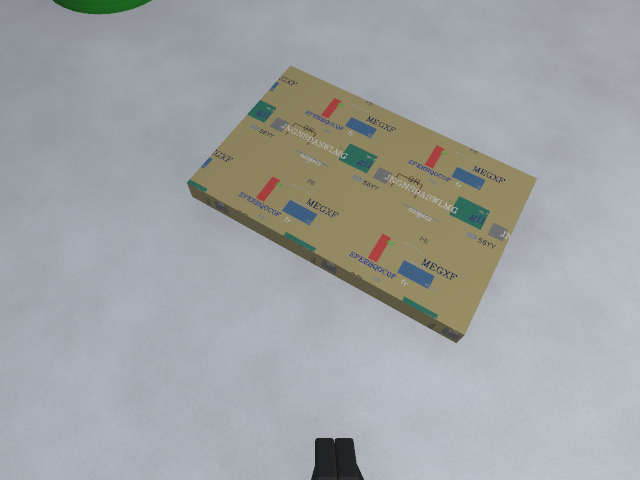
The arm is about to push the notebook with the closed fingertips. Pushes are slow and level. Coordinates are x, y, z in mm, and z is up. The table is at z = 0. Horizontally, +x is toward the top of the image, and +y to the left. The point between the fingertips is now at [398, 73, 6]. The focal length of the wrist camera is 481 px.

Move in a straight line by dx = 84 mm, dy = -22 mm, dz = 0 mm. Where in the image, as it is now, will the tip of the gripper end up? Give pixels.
[384, 228]

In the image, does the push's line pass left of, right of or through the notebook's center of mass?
Right of it

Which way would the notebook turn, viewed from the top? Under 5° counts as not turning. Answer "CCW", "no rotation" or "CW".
CCW
